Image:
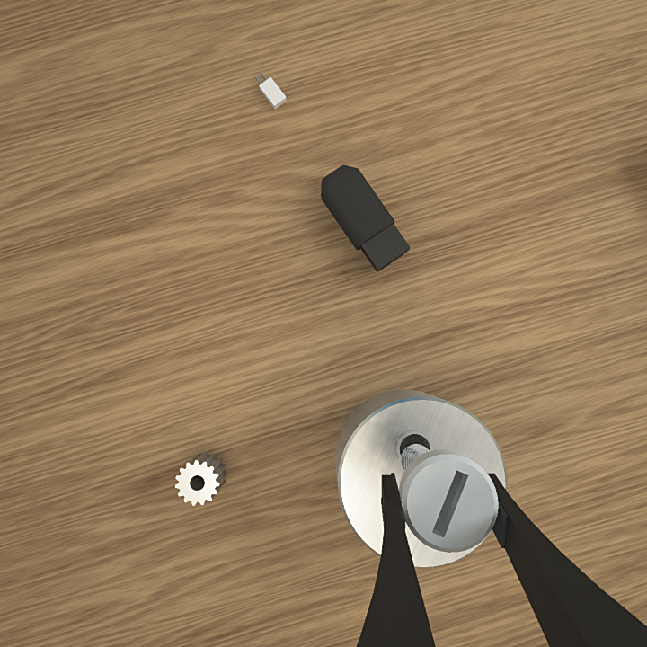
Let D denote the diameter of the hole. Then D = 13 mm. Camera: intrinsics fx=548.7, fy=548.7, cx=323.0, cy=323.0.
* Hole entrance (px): (415, 449)
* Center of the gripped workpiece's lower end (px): (416, 459)
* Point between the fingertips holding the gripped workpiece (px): (436, 486)
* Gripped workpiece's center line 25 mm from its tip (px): (424, 469)

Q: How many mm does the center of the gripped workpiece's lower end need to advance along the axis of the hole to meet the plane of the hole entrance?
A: Unclear when looking along the axis: about 15 to 40 mm. A side view would help.
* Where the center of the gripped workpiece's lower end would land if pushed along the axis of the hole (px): (406, 449)
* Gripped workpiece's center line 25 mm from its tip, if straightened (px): (429, 473)

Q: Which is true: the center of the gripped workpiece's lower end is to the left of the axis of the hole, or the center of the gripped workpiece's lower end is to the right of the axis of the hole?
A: Left

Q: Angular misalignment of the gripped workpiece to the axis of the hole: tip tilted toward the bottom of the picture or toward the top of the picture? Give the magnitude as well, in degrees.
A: 3° down

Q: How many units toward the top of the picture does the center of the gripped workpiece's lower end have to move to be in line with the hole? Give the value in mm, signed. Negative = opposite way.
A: -0.3

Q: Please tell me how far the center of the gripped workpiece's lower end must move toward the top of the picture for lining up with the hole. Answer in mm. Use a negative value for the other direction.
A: -0.3

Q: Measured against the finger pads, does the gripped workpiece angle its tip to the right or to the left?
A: Right
